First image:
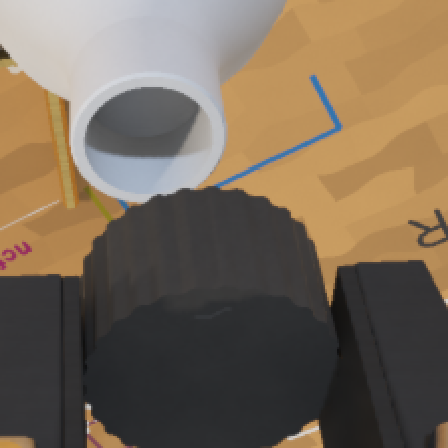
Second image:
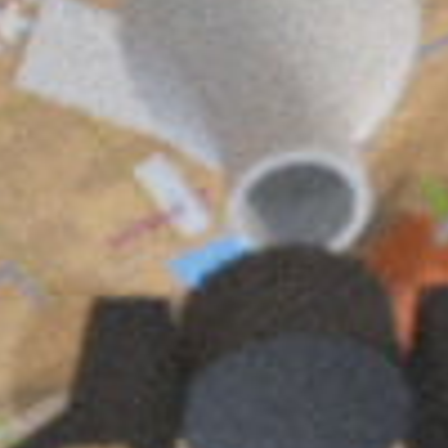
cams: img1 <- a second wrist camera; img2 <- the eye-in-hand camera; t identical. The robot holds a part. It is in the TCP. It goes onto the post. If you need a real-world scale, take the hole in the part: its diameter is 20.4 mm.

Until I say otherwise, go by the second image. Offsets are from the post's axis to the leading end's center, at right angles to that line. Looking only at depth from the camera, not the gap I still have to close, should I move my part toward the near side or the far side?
Toward the far side.
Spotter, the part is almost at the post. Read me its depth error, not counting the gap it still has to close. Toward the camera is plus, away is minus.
+1.9 mm
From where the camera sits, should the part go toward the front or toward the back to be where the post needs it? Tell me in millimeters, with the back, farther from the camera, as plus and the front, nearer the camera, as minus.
+1.9 mm
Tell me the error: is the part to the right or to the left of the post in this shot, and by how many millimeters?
To the left, 4.0 millimeters
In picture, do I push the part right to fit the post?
Yes
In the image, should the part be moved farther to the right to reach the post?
Yes
